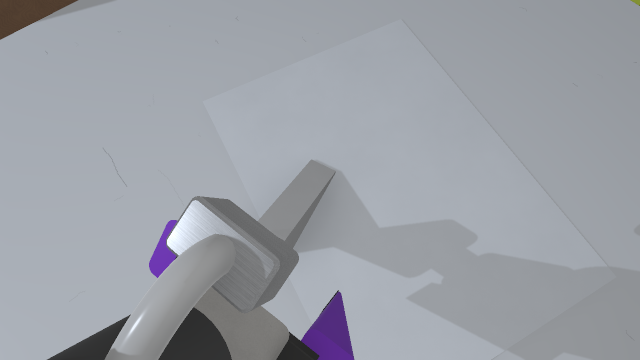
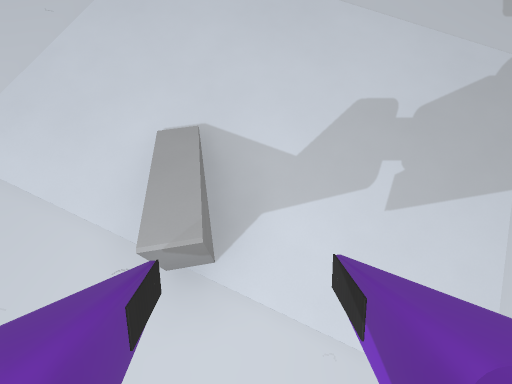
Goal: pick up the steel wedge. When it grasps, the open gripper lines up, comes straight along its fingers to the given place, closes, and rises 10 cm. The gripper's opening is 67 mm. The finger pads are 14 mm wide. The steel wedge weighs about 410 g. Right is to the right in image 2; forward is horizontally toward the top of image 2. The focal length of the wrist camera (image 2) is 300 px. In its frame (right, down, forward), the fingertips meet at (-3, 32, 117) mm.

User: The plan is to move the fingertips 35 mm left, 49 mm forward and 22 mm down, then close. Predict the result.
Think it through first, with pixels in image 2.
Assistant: Open fingertips: (114, 182) and (244, 179)
Their height above the table: 17 mm
Way in: clear.
The fingers overlap it by 30 mm from their tips.
Width at the pads: 28 mm
Once gripped, the pads press on it head-on.
Weight: about 410 g
Center of mass: (180, 202)
The pads can hold that.
Answer: It's held firmly, and lifts cleanly.

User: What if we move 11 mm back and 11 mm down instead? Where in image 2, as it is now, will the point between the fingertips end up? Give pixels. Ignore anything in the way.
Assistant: (246, 303)

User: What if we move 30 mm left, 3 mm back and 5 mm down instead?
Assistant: (171, 282)

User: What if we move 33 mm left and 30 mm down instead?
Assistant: (179, 282)

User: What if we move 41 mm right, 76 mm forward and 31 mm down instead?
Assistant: (319, 147)

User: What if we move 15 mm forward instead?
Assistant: (247, 234)

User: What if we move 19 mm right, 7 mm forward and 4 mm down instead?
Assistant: (293, 256)

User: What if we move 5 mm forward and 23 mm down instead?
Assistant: (247, 268)
